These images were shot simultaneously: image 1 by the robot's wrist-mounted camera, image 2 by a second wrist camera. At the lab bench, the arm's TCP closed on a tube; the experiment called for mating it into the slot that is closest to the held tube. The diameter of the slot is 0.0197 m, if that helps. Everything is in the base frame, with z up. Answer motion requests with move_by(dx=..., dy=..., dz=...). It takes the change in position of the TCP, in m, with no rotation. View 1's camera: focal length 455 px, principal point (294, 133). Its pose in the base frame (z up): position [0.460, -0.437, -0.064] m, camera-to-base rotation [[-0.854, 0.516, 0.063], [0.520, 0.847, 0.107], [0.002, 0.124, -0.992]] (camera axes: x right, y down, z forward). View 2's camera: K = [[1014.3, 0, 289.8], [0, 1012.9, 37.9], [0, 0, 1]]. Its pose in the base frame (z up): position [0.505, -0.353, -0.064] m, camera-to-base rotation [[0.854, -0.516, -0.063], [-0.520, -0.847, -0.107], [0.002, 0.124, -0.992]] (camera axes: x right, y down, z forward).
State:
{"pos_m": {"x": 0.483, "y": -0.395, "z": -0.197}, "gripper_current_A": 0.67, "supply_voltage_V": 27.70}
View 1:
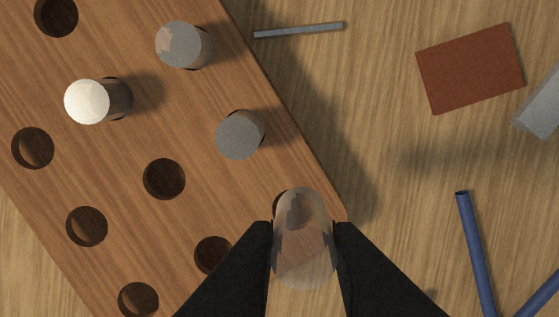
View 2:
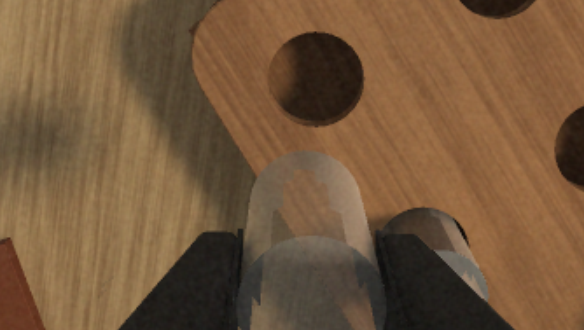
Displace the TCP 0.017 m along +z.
move_by(dx=0.000, dy=0.000, dz=0.017)
